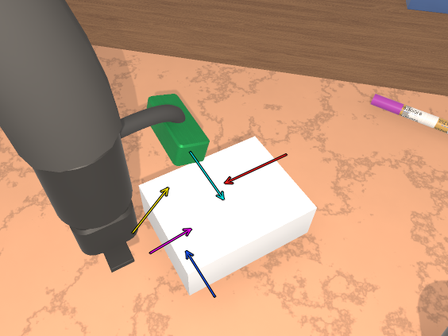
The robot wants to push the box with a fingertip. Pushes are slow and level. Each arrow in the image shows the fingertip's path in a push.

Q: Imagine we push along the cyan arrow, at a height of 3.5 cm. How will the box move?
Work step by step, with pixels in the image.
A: The push goes from (190, 152) to (223, 199).
In the image, it goes mostly down.
The center of mass is at (224, 209). Projected to the push's height, it's at (225, 204).
The push's line passes through the center of mass.
Pushing down, through the center of mass, slides it with almost no turn.
Answer: It slides along with almost no turn.
